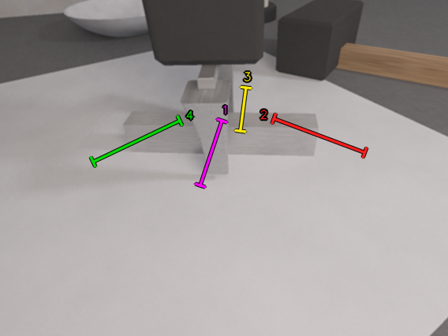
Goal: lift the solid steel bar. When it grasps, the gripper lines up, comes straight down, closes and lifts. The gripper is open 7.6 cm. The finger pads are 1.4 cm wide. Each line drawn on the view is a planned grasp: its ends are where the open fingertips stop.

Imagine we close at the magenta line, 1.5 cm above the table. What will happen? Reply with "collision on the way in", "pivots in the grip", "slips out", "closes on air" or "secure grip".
secure grip
